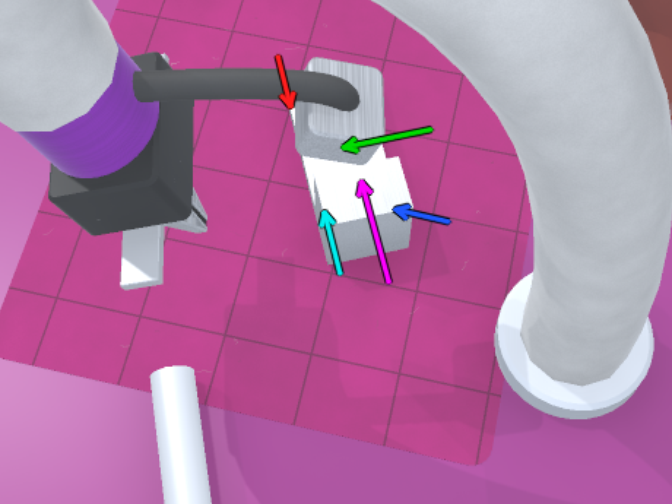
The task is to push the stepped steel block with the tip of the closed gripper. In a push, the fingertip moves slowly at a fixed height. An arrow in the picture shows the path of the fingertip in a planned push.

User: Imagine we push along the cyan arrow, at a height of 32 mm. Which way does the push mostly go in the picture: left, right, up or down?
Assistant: up

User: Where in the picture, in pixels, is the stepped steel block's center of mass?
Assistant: (354, 187)

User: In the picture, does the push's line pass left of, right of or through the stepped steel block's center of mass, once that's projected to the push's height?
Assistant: Left of it

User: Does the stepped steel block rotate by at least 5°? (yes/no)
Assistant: yes
